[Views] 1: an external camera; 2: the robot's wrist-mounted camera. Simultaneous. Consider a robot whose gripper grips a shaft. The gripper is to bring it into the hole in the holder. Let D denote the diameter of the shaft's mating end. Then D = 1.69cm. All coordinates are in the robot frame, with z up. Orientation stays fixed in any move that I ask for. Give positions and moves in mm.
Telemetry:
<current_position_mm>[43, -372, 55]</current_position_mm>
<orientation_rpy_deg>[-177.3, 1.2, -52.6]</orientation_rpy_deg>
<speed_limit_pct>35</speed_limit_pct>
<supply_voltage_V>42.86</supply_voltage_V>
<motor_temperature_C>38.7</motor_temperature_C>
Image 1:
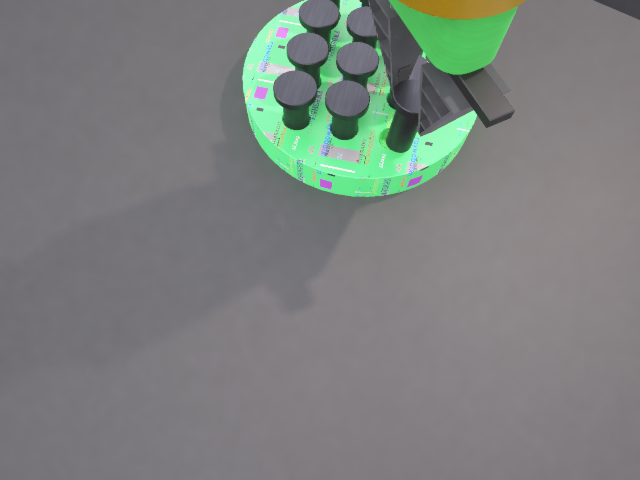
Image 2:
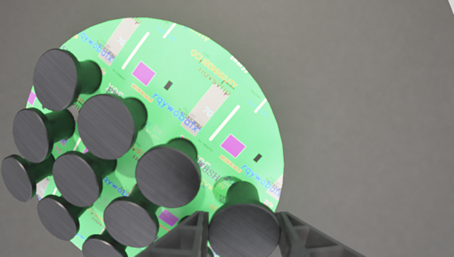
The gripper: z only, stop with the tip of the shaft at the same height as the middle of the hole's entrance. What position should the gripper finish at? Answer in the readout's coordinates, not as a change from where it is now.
[43, -372, 51]
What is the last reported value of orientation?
[-177.3, 1.2, -52.6]
